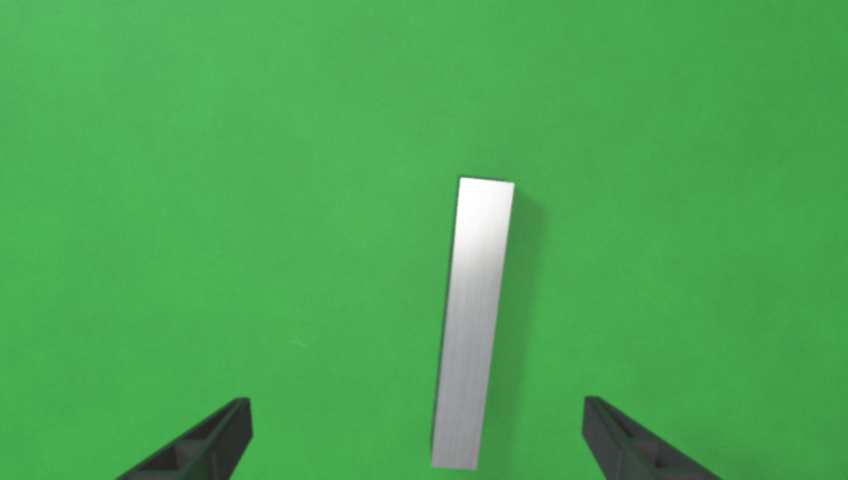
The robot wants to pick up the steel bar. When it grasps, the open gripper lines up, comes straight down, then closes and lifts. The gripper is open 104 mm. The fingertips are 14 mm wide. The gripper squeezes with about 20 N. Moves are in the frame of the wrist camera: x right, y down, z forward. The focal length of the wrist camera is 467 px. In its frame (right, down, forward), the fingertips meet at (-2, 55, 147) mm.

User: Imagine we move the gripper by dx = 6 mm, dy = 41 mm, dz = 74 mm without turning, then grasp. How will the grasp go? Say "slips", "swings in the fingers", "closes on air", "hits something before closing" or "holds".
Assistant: swings in the fingers

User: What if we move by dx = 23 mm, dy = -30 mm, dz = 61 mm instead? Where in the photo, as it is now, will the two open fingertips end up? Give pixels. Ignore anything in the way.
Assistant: (355, 296) and (588, 296)

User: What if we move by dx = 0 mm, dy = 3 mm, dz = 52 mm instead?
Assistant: (298, 377) and (541, 376)

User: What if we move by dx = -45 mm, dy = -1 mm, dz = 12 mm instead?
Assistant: (133, 399) and (440, 398)

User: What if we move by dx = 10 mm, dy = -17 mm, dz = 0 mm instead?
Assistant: (285, 363) and (615, 361)
